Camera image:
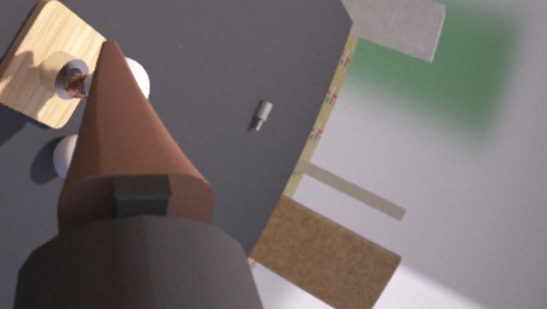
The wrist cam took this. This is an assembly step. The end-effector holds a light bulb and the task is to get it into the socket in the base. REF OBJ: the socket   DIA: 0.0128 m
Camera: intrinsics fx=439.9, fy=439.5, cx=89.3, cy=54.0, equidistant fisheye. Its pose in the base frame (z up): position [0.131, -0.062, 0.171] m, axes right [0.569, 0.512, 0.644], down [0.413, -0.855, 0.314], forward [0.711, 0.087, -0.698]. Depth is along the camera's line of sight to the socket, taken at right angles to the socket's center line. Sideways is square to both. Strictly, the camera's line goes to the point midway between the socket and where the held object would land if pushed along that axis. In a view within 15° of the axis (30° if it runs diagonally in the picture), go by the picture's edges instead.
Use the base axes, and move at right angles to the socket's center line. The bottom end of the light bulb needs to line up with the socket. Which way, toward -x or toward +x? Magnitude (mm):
-x, 1.0 mm
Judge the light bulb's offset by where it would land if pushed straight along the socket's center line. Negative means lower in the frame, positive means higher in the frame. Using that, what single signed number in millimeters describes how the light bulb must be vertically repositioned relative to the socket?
+2.4 mm
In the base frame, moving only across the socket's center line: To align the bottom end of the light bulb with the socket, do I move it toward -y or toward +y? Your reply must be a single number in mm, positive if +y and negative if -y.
2.4
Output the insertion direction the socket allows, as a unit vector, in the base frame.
[0.00, 0.00, -1.00]
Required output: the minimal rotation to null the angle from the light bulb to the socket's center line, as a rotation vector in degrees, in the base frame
[21, 3, 0]
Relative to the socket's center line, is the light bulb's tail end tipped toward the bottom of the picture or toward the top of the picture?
up
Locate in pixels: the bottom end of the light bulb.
[73, 86]
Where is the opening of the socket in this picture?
[72, 79]
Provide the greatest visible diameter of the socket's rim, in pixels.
26 px
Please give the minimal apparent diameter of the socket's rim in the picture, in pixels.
18 px
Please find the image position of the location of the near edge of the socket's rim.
[64, 75]
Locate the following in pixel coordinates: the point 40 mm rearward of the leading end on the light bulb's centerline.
[141, 87]
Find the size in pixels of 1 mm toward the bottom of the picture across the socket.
2.0
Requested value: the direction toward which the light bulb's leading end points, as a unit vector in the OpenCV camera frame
[-0.76, 0.04, 0.65]
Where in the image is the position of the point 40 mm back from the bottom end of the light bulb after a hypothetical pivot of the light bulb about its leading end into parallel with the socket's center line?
[131, 120]
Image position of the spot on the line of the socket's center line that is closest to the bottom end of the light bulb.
[75, 81]
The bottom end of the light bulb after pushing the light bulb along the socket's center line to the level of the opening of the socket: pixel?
[71, 84]
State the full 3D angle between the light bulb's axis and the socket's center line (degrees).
21.4 degrees
